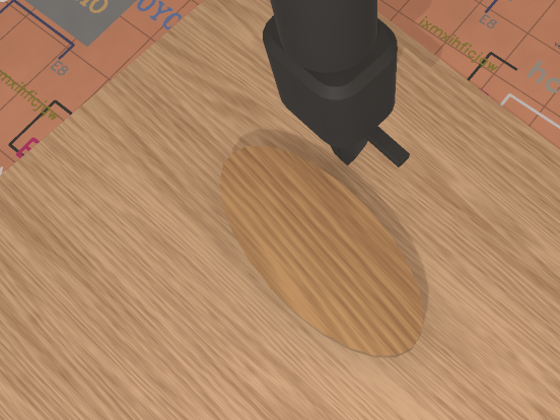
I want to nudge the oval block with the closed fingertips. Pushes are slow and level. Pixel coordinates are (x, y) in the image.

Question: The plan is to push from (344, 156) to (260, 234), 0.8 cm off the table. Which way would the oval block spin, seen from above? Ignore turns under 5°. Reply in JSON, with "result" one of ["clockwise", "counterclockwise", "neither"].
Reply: {"result": "counterclockwise"}
